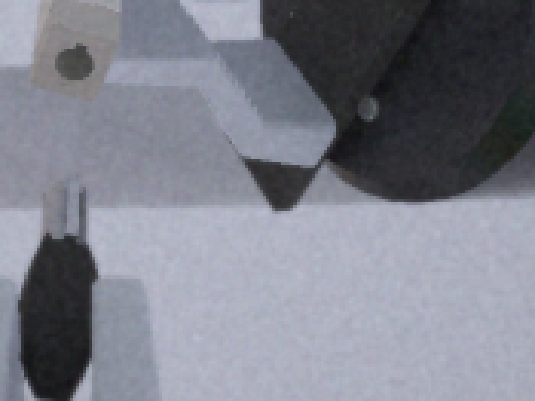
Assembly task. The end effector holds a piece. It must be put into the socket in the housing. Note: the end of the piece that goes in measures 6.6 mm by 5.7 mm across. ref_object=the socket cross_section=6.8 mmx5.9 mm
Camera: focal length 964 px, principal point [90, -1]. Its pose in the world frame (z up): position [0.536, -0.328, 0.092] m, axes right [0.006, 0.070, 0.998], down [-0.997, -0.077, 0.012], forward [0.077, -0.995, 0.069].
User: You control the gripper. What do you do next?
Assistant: It's lined up and straight, so slide it straight in.
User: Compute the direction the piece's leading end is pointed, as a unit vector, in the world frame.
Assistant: [0.63, -0.78, 0.07]
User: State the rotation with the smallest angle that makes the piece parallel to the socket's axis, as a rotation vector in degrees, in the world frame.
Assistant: [0, 0, 0]
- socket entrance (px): [73, 64]
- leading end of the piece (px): [65, 194]
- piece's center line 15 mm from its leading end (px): [60, 292]
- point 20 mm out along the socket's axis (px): [68, 159]
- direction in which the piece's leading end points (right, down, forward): [0.02, -0.56, 0.83]
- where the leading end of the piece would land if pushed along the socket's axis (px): [74, 64]
